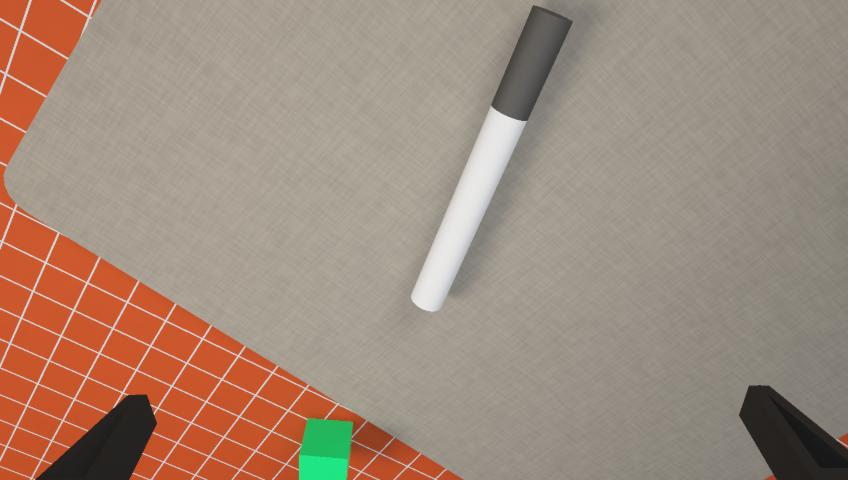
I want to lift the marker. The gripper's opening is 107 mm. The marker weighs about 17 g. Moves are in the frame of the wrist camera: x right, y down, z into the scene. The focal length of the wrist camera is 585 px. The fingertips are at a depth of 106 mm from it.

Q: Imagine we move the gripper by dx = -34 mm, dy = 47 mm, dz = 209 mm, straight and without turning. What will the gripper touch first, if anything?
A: Nothing
